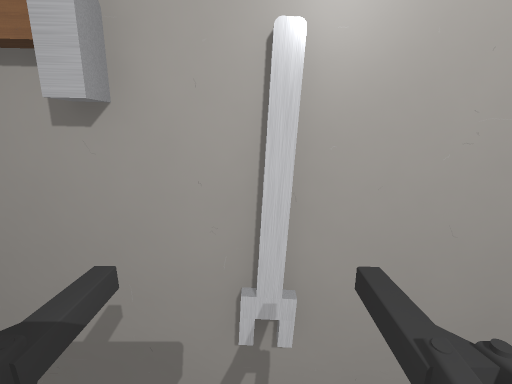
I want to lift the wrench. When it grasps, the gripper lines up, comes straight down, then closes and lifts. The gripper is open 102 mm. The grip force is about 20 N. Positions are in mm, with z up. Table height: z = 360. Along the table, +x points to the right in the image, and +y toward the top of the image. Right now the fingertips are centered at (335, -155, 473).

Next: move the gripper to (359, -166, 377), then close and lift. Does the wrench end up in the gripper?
No
